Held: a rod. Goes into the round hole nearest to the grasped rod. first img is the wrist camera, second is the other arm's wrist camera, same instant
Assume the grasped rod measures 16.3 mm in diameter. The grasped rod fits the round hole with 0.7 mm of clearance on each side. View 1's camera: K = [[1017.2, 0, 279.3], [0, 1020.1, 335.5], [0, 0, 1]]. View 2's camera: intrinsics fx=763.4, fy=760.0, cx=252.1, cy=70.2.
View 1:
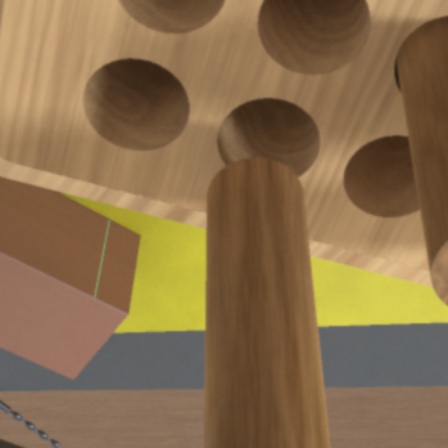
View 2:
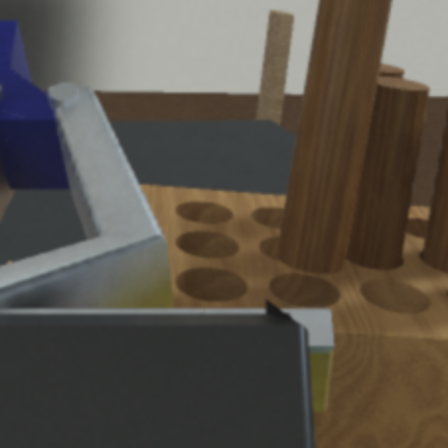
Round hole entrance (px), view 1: [268, 143]
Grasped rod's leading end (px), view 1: [255, 198]
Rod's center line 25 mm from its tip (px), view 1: [260, 298]
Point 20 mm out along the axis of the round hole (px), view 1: [267, 215]
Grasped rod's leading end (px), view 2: [310, 259]
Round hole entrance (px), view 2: [304, 289]
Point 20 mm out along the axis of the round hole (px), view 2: [315, 213]
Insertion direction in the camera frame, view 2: [-0.12, 0.98, 0.19]
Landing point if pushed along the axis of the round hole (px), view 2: [304, 298]
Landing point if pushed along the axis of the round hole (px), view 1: [256, 162]
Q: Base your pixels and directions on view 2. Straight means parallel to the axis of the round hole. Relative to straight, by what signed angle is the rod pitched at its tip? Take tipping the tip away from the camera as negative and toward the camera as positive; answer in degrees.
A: +2°
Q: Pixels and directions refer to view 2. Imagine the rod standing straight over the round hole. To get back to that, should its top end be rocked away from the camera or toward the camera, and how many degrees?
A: Toward the camera, 2 degrees.
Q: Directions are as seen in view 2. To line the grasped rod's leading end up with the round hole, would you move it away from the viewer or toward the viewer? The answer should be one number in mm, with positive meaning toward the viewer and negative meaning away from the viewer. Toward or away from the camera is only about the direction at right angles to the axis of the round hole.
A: -4.6
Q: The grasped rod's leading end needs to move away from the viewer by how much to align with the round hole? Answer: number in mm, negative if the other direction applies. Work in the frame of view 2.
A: 4.6
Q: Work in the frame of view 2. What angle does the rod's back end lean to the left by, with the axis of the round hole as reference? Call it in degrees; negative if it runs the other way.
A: -2
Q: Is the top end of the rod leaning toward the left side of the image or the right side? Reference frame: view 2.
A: Right side
